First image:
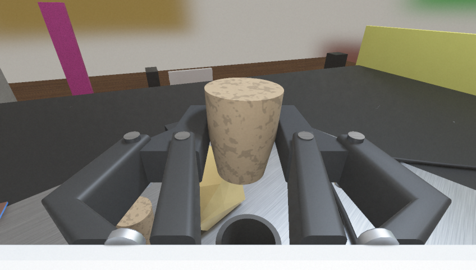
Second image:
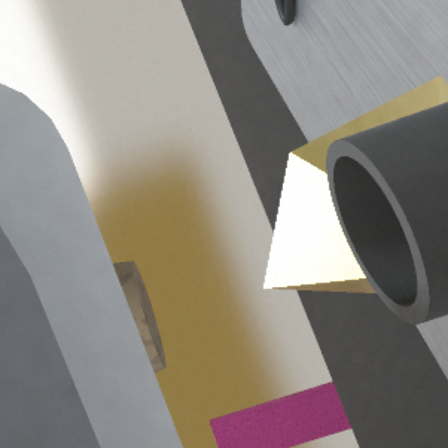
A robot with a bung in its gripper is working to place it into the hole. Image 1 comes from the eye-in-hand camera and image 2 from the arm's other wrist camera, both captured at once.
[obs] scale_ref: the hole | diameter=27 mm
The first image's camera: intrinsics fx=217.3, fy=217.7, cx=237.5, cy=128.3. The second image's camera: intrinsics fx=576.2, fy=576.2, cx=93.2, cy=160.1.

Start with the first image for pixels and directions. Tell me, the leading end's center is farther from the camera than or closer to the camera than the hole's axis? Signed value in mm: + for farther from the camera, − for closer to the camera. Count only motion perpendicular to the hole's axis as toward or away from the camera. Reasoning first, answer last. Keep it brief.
The first image: leading end at (240, 168), hole at (248, 241)
The second image: leading end at (149, 312), hole at (370, 229)
Let g be the gap along the axis, d the offset away from the first image's camera, and s the offset to the right in the first image
s ≈ -4.7 mm
In the first image it looks 27.4 mm out along the axis: 0.56 g + 0.83 d + 0.03 s = 27.4
In the second image it looks 41.4 mm out along the axis: 0.95 g + 0.27 d - 0.14 s = 41.4
Solving: g = 41.4 mm, d = 5.3 mm
Answer: 5.3
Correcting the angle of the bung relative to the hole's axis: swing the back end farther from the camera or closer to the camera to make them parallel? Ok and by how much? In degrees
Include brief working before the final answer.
If it were straight, the bung would be seen about 51° from end-on
It's seen about 52° from end-on
Its back end leans 52 - 51 = 1° farther from the camera, so its leading end points closer to the camera
Answer: 1 deg closer
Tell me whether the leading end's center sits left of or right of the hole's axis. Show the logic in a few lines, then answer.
Leading end at (240, 168), hole at (248, 241)
Gap along the axis ≈ 41.2 mm
Pushed straight in, it lands at (239, 230)
Its miss has a component of 9.2 px left
Scale that way ≈ 1.96 px/mm
Offset = 9.2 / 1.96 = 4.7 mm
Answer: left
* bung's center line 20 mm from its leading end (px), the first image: (242, 127)
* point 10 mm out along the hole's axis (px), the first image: (249, 228)
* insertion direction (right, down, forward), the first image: [-0.01, 0.87, 0.48]
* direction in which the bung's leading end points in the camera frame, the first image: [-0.03, 0.89, 0.46]
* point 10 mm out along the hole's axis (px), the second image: (314, 248)
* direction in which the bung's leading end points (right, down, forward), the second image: [0.94, -0.31, -0.10]
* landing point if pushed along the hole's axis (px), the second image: (362, 242)
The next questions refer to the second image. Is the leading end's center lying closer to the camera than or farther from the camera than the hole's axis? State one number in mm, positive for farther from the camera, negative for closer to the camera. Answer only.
7.1
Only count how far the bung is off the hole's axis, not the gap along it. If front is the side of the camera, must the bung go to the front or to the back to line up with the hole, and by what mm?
To the front, 7.1 mm.
